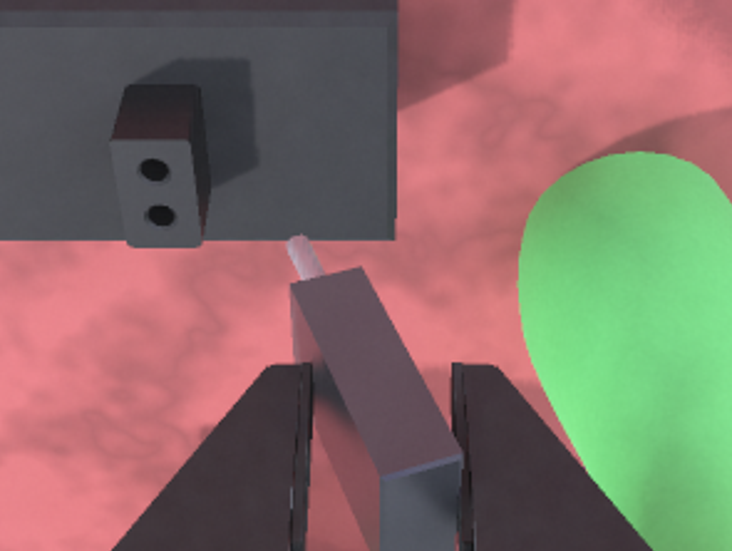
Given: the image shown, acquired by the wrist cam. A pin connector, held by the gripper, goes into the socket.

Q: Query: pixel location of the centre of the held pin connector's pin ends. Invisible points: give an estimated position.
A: (298, 267)
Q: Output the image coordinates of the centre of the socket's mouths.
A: (157, 195)
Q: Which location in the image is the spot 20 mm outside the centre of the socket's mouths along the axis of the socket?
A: (124, 355)
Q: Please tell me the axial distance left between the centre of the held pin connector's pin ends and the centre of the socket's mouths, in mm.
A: 6.6 mm
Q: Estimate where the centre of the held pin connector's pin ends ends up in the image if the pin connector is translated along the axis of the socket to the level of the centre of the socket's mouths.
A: (302, 218)
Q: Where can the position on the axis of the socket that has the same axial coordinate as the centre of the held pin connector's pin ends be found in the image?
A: (147, 243)
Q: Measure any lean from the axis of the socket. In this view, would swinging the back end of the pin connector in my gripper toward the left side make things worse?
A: No
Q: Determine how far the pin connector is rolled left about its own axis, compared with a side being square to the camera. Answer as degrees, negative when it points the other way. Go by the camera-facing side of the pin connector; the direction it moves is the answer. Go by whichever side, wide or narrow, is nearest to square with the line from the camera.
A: -17
